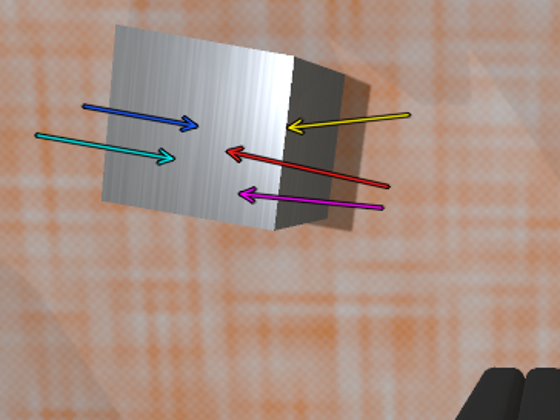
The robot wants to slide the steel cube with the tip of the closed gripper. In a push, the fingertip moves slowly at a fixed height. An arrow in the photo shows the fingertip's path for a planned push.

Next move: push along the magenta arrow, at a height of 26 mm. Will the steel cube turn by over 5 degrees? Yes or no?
Yes
